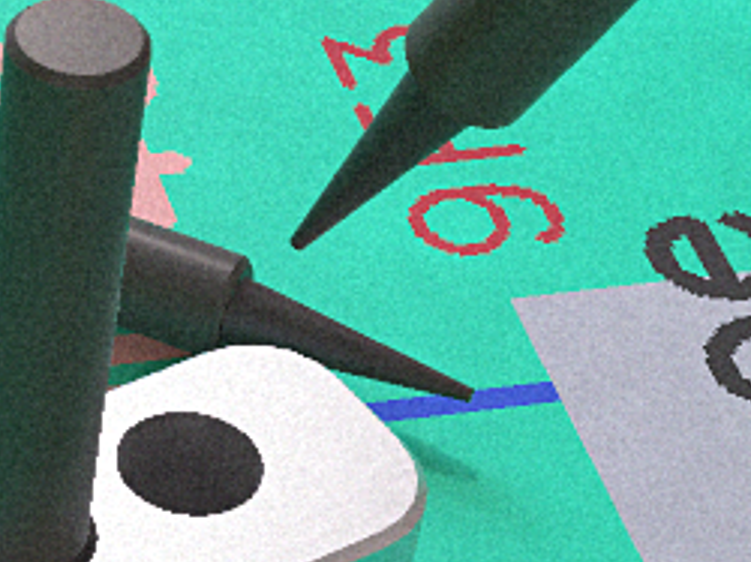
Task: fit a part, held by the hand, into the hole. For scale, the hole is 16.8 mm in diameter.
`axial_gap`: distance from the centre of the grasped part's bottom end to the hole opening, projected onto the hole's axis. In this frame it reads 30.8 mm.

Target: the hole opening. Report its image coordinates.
(189, 462)
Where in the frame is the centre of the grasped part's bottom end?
(297, 243)
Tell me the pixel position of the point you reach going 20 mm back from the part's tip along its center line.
(395, 141)
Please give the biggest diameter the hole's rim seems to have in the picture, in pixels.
150
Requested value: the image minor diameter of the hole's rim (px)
104
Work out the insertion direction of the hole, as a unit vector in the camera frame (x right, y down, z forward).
[-0.02, 0.72, 0.69]
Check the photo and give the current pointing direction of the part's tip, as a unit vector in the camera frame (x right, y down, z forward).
[-0.38, 0.49, 0.79]
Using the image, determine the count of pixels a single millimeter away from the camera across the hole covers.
6.2
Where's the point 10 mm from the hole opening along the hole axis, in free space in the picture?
(199, 399)
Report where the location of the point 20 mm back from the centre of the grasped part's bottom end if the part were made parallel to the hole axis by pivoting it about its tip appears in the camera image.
(323, 98)
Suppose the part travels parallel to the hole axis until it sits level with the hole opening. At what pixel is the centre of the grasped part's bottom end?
(261, 446)
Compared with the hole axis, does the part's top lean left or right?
Right
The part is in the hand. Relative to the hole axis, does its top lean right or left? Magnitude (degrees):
23.6° right
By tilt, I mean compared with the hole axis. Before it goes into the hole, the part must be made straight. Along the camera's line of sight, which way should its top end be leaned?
Away from the camera
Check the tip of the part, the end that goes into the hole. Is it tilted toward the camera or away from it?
Away from it
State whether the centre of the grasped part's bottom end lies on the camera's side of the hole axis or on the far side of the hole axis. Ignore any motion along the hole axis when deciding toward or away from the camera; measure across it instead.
Far side
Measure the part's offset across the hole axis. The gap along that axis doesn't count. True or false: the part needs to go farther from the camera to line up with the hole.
False
